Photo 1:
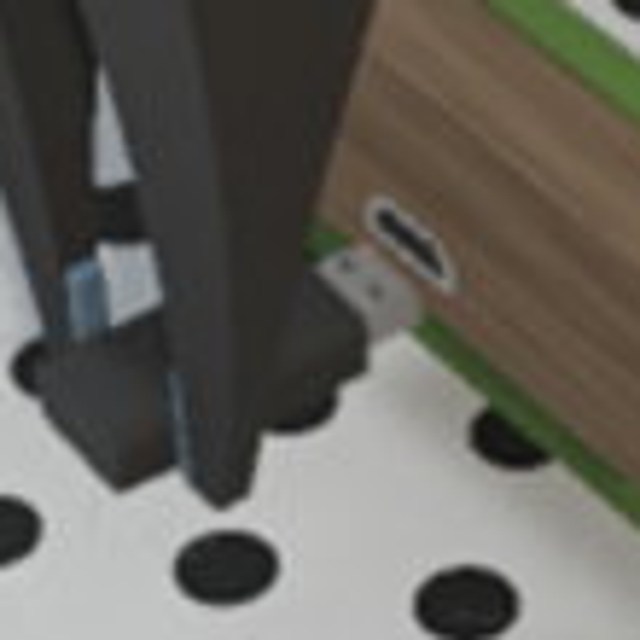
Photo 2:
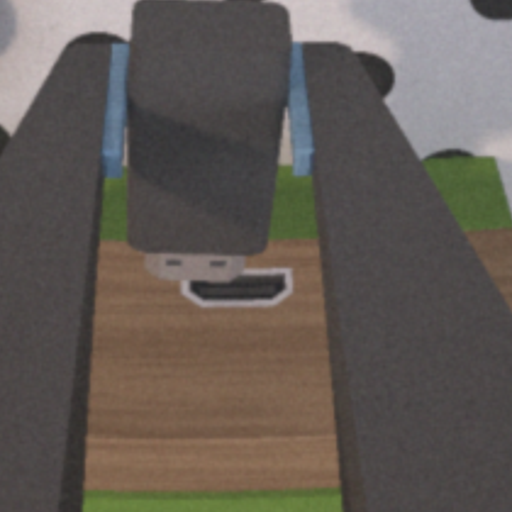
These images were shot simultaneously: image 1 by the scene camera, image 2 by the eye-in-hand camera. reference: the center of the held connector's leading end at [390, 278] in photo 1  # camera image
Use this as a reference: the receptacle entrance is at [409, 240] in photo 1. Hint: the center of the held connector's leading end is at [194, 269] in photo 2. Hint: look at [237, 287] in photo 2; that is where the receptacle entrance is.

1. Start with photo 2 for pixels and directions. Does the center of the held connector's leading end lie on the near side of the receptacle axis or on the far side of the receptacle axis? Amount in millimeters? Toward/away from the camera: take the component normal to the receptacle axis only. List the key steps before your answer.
Photo 2: tip at [194, 269], receptacle at [237, 287]
Photo 1: tip at [390, 278], receptacle at [409, 240]
Let g be the gap along the axis, d the offset away from photo 2's camera, and s the offset to the right in photo 2
s ≈ -6.2 mm
In photo 2 it looks 2.5 mm out along the axis: 0.61 g + 0.79 d + 0.03 s = 2.5
In photo 1 it looks 4.3 mm out along the axis: 0.9 g + 0.33 d + 0.29 s = 4.3
Solving: g = 7.7 mm, d = -2.6 mm
=> Near side, 2.6 mm

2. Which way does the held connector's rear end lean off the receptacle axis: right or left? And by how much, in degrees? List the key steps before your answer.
Tip at [194, 269]
30 mm back along its center line: [204, 118]
If it were straight, that would be at [190, 118]
The difference has a component of 14.4 px right
At about 8.09 px/mm, that's 14.4 / 8.09 = 1.8 mm
Its rear end leans asin(1.8 / 30) = 3° that way, so its tip points left
=> Right, 3°

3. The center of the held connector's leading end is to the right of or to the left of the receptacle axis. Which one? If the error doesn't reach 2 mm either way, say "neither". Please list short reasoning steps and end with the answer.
Tip at [194, 269], receptacle at [237, 287]
Gap along the axis ≈ 7.9 mm
Pushed straight in, it lands at [195, 301]
Its miss has a component of 42.1 px left
Scale that way ≈ 6.74 px/mm
Offset = 42.1 / 6.74 = 6.2 mm
=> Left
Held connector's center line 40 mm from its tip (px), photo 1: [113, 412]
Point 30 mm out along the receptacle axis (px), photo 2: [239, 148]
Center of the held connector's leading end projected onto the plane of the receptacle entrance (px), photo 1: [440, 250]
